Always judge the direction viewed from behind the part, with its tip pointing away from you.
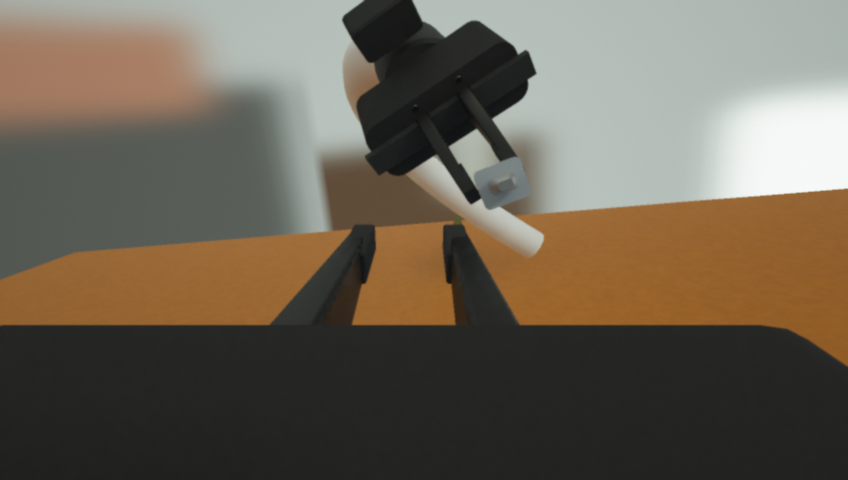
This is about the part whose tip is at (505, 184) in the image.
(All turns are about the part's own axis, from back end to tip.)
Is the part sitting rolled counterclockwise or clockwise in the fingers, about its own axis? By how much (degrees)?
counterclockwise, 10.8 degrees
